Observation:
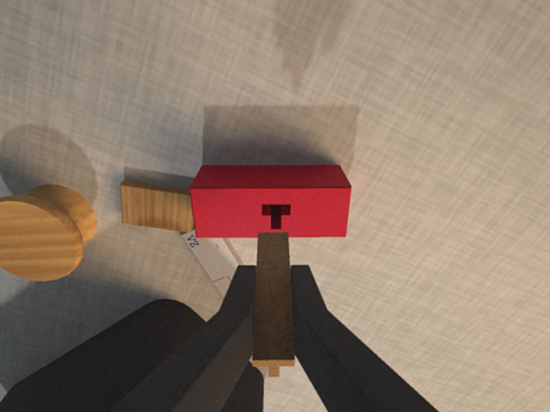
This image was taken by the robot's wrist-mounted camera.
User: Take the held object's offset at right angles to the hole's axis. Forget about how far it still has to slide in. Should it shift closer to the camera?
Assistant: No
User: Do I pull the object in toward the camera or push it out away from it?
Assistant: Push it out away from the camera, 1.7 mm.
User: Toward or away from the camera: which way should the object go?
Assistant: Away from the camera
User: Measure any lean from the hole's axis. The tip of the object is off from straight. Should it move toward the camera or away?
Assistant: away
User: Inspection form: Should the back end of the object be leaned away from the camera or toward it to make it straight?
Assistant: The back end should be leaned 15° toward the camera.
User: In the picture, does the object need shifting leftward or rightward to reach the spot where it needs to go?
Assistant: It needs shifting rightward.
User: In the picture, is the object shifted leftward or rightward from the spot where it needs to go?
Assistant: It's shifted leftward.
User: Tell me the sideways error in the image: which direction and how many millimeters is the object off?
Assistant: Left, 1.3 mm
